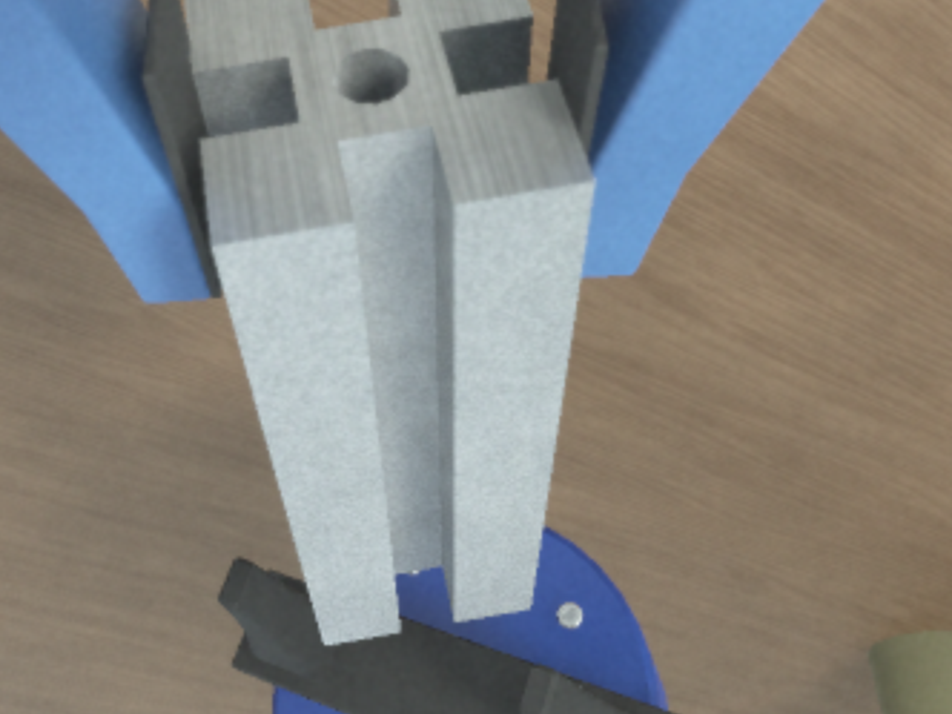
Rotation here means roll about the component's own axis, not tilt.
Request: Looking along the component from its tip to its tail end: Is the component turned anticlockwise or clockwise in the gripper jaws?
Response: clockwise
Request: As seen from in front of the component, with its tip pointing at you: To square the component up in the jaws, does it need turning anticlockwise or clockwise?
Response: anticlockwise
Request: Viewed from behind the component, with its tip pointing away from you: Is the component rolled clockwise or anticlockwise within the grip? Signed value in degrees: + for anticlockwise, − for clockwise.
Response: 7
